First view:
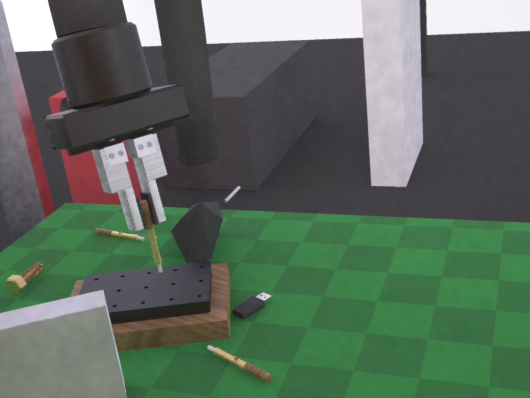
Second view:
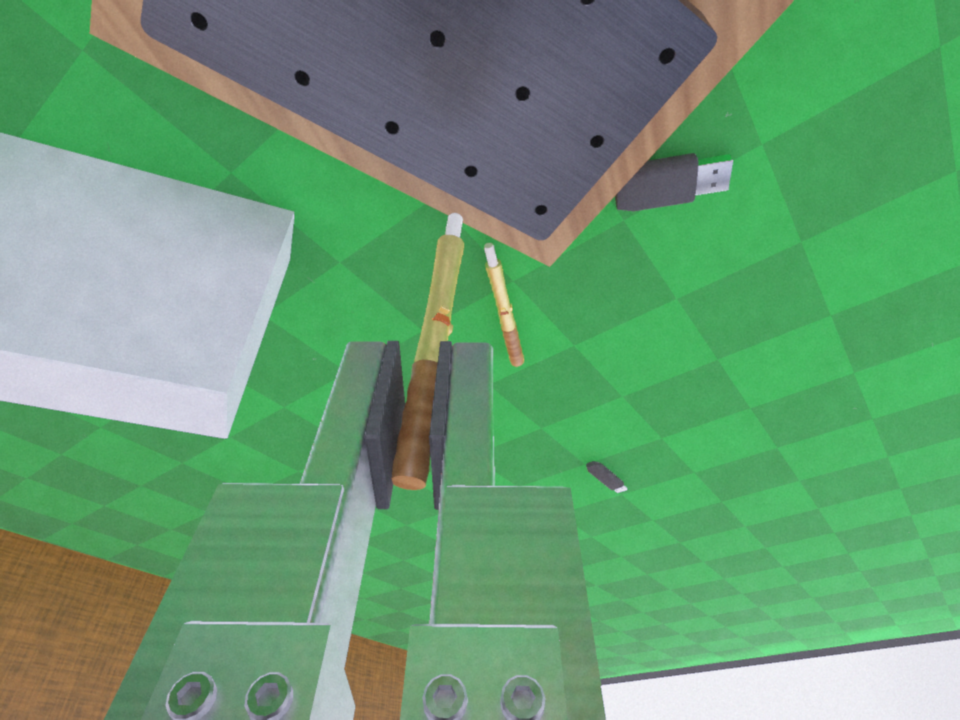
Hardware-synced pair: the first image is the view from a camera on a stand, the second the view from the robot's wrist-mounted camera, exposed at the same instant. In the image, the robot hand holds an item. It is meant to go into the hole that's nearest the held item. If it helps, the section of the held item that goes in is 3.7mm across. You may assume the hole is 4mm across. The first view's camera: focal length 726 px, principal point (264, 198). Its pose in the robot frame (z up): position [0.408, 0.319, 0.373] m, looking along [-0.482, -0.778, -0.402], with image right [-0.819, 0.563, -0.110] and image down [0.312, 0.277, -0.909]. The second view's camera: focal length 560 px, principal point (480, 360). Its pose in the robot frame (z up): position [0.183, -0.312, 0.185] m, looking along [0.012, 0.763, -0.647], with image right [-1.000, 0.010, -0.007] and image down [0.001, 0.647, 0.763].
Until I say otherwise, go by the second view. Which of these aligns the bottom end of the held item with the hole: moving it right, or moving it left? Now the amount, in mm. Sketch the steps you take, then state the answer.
Leading end at (455, 218), hole at (470, 171)
Gap along the axis ≈ 29.0 mm
Pushed straight in, it lands at (458, 159)
Its miss has a component of 12.6 px left
Scale that way ≈ 3.35 px/mm
Offset = 12.6 / 3.35 = 3.8 mm
Answer: 3.8 mm right

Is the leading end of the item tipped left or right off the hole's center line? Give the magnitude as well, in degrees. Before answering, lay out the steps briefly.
Leading end at (455, 218)
50 mm back along its center line: (427, 377)
If it were straight, that would be at (446, 364)
The difference has a component of 19.7 px left
At about 4.8 px/mm, that's 19.7 / 4.8 = 4.1 mm
Its rear end leans asin(4.1 / 50) = 5° that way, so its leading end points right
Answer: 5° right

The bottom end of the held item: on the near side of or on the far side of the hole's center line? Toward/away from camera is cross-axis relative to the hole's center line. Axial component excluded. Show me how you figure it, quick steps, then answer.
The second view: leading end at (455, 218), hole at (470, 171)
The first view: leading end at (160, 271), hole at (171, 299)
Let g be the gap along the axis, d the offset away from the second view's camera, and s the offset to the right in the second view
s ≈ -3.8 mm
In the second view it looks 11.8 mm out along the axis: 0.52 g + 0.86 d + 0.02 s = 11.8
In the first view it looks 26.2 mm out along the axis: 0.86 g - 0.48 d + 0.16 s = 26.2
Solving: g = 29.1 mm, d = -3.8 mm
Answer: near side

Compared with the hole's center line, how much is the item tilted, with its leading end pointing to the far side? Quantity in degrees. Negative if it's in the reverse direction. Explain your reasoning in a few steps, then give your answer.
Leading end at (455, 218)
50 mm back along its center line: (427, 377)
If it were straight, that would be at (446, 364)
The difference has a component of 15.5 px to the far side
At about 3.02 px/mm, that's 15.5 / 3.02 = 5.1 mm
Its rear end leans asin(5.1 / 50) = 6° that way, so its leading end points to the near side
Answer: -6
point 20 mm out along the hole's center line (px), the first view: (167, 280)
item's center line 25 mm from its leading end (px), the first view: (154, 248)
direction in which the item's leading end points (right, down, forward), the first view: [0.13, 0.85, 0.52]
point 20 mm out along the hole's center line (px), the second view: (469, 210)
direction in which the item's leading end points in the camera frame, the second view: [0.10, -0.82, 0.57]
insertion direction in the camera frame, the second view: [0.01, -0.76, 0.65]
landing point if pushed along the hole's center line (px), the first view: (165, 299)

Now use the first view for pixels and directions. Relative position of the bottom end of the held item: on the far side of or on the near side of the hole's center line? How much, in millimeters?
2.4 mm to the far side

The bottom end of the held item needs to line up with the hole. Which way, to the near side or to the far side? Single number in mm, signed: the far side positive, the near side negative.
-2.4

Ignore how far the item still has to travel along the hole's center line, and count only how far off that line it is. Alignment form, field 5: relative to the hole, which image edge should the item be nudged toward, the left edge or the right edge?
Right edge
